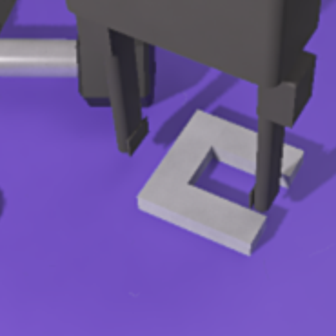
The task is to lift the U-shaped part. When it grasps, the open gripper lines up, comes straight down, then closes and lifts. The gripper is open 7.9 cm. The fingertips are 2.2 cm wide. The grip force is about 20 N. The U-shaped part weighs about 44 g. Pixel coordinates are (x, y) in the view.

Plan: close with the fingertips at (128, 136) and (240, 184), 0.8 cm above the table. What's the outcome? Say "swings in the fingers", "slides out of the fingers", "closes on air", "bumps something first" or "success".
success
